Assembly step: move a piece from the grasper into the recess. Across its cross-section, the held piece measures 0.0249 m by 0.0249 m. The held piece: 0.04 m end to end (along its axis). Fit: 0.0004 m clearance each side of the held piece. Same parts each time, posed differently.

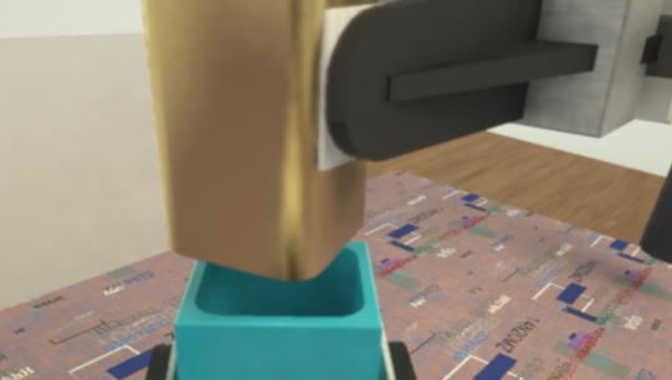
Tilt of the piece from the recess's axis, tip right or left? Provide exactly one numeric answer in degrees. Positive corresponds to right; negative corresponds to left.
0
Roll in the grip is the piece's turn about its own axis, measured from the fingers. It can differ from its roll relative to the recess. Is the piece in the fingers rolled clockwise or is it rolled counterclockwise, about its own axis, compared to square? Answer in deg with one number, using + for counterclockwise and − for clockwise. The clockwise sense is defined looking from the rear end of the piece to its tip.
16
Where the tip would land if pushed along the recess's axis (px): (269, 276)
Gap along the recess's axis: 7 mm

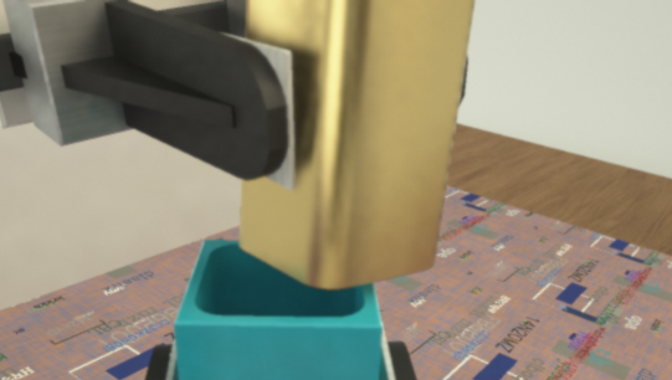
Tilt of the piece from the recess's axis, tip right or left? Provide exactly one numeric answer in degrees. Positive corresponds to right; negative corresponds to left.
-3
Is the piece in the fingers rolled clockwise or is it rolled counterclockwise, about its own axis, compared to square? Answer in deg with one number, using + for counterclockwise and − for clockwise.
0
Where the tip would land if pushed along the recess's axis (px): (334, 272)
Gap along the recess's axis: 3 mm
